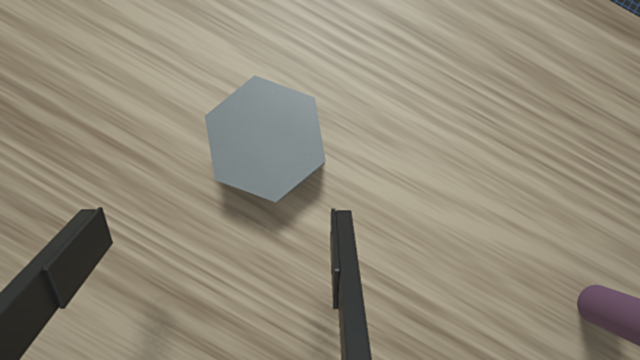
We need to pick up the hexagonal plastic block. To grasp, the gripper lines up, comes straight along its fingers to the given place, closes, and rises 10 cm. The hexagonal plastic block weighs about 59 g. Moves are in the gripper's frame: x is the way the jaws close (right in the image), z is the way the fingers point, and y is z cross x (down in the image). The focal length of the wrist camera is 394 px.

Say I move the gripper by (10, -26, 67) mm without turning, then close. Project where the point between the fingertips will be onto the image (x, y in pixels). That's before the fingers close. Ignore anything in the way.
(266, 93)

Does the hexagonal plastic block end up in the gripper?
No.

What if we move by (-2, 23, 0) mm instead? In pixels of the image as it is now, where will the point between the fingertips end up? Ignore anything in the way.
(220, 278)

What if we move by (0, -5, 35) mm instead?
(237, 166)

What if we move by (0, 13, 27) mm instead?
(237, 214)

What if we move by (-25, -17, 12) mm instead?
(149, 164)

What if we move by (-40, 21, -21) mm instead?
(84, 319)

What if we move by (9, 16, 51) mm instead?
(266, 191)

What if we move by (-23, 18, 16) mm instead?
(176, 238)
